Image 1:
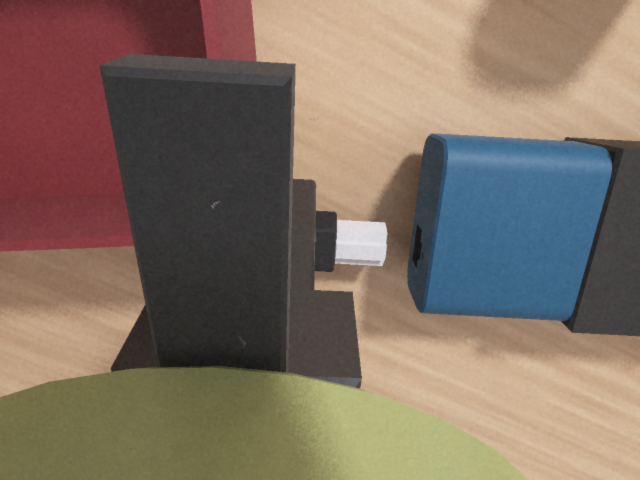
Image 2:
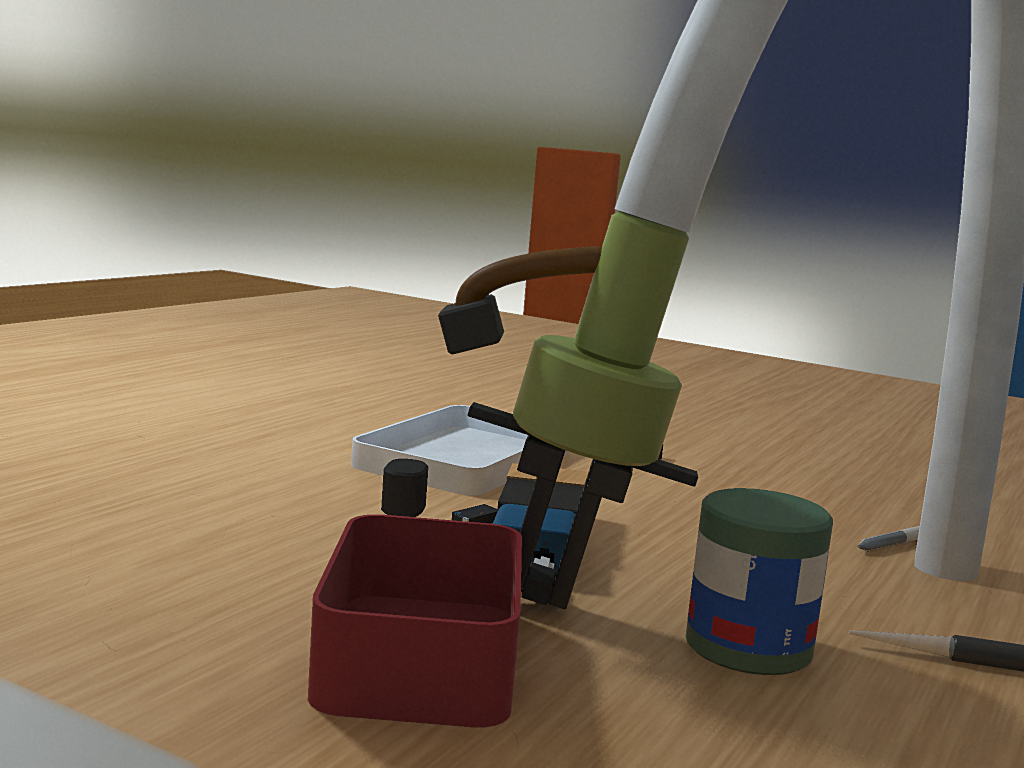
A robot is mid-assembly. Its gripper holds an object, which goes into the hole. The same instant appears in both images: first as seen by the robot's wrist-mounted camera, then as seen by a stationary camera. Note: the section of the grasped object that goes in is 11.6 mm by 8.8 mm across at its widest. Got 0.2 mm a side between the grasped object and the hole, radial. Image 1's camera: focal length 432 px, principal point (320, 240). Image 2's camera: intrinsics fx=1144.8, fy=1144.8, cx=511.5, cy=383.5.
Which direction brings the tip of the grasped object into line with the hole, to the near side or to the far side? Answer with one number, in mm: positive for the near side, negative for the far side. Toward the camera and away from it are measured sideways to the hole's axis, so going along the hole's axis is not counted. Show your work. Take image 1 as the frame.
Image 1: tip at (384, 244), hole at (416, 245)
Image 2: tip at (543, 565), hole at (543, 557)
Let g be the gap along the axis, d the offset away from image 1's camera, and s the offset downward in image 1
s ≈ 0.1 mm
In image 1 it looks 9.8 mm out along the axis: 0.97 g + 0.22 d = 9.8
In image 2 it looks 4.6 mm out along the axis: 0.35 g + 0.83 d - 0.44 s = 4.6
Solving: g = 9.8 mm, d = 1.5 mm
Answer: 1.5

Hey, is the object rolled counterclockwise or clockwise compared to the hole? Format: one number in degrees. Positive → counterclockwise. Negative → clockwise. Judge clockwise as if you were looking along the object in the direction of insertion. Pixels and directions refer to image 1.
-11

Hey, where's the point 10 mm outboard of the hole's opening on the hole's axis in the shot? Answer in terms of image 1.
(383, 244)

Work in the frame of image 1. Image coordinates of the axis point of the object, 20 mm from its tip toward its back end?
(319, 240)

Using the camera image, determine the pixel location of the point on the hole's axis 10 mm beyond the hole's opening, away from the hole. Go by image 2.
(542, 563)

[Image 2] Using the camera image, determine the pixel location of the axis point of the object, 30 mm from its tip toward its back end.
(538, 585)

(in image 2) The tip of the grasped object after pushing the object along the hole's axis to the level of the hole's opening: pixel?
(544, 559)

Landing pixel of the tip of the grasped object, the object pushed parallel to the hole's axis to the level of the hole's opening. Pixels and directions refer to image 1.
(415, 246)

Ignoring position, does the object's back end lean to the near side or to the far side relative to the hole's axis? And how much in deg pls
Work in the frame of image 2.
0°

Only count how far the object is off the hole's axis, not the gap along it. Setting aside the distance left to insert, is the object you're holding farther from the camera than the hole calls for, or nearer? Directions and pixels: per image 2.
Farther

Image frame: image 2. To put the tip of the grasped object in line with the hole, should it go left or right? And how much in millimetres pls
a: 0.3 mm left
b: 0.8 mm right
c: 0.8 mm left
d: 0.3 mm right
c

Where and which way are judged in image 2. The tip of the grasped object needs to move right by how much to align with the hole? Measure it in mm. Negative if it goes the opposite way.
-0.8
